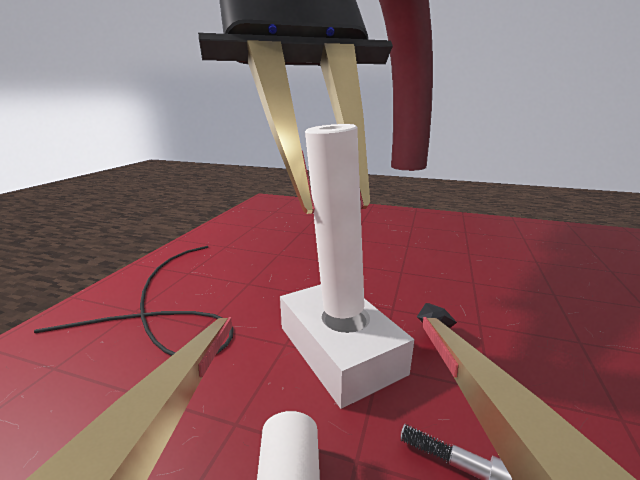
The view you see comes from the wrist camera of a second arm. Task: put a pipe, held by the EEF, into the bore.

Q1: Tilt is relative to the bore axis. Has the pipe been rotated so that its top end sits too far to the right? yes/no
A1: no

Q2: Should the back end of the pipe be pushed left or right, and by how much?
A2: Right, 5°

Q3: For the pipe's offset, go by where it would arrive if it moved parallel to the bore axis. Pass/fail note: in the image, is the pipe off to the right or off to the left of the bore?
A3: Off to the left

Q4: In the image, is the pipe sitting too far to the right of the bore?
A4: No

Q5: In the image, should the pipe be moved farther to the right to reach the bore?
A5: Yes

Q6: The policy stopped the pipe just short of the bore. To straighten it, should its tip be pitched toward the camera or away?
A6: Its tip should be pitched toward the camera.
